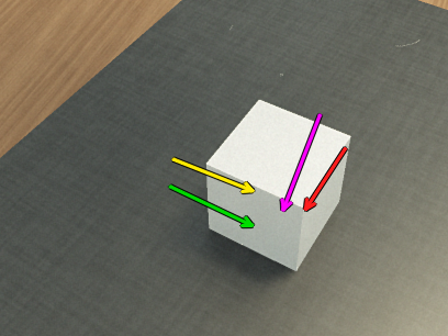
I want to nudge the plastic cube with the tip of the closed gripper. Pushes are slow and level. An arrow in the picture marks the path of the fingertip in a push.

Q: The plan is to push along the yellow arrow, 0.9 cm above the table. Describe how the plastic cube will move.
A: It slides along with almost no turn.
